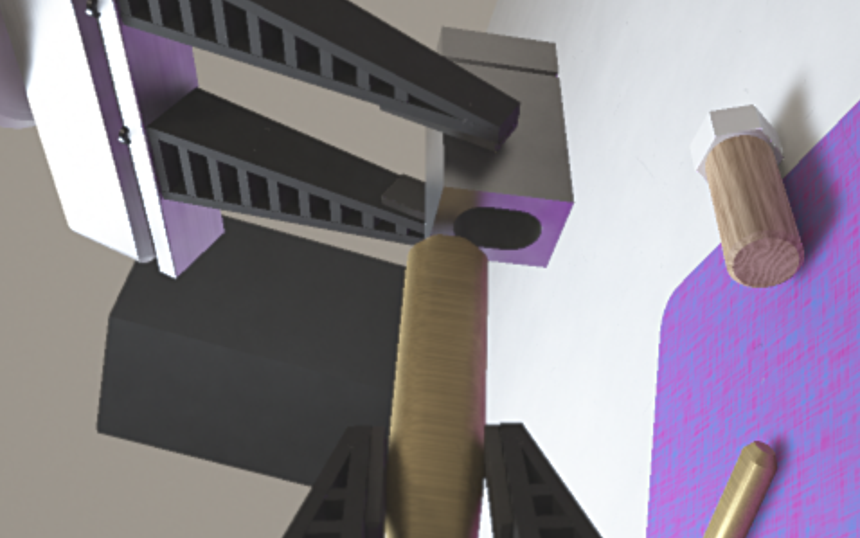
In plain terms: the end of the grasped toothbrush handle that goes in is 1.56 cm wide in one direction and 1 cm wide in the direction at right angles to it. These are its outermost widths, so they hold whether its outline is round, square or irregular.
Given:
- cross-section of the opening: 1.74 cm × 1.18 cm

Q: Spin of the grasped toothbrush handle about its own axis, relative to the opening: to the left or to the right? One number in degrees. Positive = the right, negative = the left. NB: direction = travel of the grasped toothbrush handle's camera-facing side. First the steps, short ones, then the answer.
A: Across its leading end, its midline runs from (425, 243) to (472, 250)
Matched to the opening, that would run from (425, 242) to (472, 251)
So it's rolled about 1° to the left
Answer: -1
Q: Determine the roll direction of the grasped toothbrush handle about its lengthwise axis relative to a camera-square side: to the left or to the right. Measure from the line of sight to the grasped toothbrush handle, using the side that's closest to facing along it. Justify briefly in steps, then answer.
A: Across its leading end, its midline runs from (425, 243) to (472, 250)
Square to the camera, that would run from (424, 245) to (473, 248)
So it's rolled about 7° to the right
Answer: Right
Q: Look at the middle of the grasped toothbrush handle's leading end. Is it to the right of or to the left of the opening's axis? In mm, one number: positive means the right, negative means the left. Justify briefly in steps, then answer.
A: Leading end at (448, 247), opening at (497, 229)
Gap along the axis ≈ 3.3 mm
Pushed straight in, it lands at (448, 234)
Its miss has a component of 48.8 px to the left
Scale that way ≈ 5.16 px/mm
Offset = 48.8 / 5.16 = 9.5 mm
Answer: -9.5
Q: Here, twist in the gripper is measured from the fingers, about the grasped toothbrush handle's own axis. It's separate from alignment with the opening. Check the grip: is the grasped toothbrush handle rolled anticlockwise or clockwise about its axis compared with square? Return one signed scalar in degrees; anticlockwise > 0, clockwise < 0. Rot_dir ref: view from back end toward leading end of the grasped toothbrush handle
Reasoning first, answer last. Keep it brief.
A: Across its leading end, its midline runs from (425, 243) to (472, 250)
Square in the fingers, that would run from (424, 246) to (473, 247)
So it's rolled about 10° clockwise
Answer: -10
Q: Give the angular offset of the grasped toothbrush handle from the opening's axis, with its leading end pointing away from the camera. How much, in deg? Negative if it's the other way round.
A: 6
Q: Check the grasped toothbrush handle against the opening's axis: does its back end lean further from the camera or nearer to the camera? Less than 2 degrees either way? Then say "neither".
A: Nearer
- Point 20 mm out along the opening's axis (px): (501, 311)
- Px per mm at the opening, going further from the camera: 3.5
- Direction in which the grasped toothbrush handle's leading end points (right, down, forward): [0.07, -0.71, 0.70]
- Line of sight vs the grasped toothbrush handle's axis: 43 degrees
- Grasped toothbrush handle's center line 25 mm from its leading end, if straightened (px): (450, 353)
